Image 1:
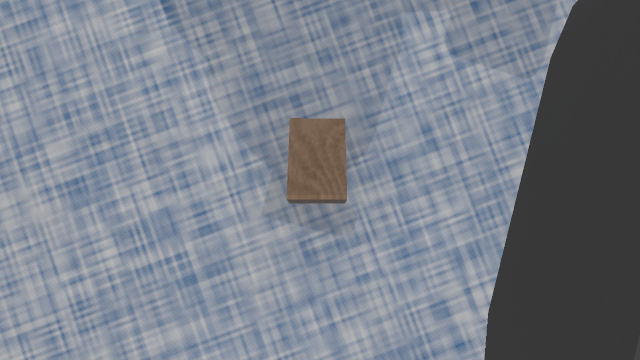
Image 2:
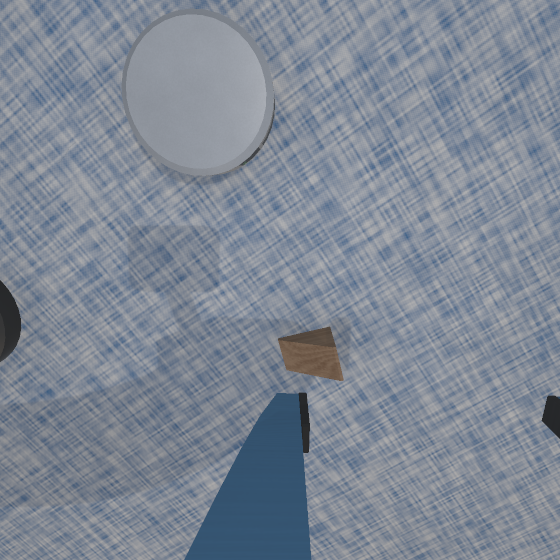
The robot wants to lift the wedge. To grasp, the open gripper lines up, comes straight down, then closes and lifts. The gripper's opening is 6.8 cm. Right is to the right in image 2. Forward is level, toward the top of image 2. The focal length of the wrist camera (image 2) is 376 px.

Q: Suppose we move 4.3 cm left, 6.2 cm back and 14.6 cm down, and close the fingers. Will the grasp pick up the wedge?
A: No

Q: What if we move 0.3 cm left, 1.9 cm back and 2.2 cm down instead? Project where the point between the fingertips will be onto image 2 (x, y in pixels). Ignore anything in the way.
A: [388, 414]

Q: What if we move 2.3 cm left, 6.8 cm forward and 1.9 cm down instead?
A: [345, 161]
